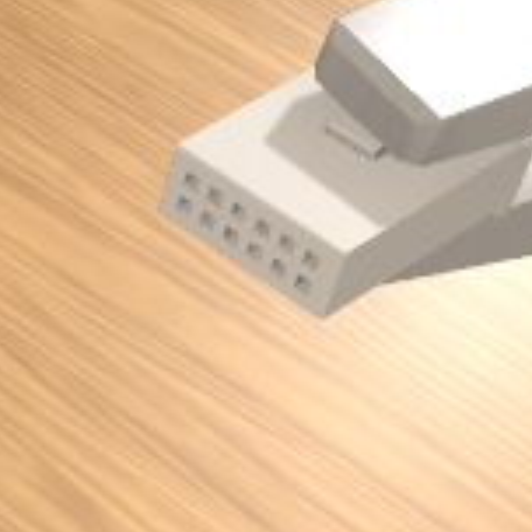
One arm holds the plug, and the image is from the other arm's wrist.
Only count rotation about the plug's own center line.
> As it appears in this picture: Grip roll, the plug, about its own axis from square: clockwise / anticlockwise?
Anticlockwise

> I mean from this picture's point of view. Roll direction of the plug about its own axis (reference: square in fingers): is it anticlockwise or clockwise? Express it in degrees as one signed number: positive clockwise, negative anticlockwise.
-5

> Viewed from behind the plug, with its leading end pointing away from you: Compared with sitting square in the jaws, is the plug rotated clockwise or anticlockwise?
Clockwise

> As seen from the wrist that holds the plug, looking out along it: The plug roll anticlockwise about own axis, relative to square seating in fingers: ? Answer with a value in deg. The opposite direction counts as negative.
-5
